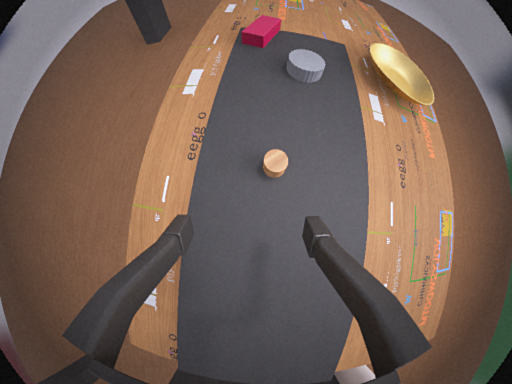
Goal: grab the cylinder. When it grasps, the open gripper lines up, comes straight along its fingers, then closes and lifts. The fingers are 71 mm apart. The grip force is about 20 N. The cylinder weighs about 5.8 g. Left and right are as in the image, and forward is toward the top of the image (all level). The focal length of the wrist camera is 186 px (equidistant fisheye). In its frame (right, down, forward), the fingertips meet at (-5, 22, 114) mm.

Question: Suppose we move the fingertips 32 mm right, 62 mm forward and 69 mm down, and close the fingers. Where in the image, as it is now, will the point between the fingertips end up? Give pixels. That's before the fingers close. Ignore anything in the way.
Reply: (280, 168)

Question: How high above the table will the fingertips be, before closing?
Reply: 11 mm

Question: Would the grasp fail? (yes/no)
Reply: no

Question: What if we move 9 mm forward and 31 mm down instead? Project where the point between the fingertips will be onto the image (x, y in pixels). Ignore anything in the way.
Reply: (248, 215)

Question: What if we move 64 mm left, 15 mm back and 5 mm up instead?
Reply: (151, 246)

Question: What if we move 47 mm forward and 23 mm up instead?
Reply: (246, 140)

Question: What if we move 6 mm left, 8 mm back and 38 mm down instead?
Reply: (241, 237)
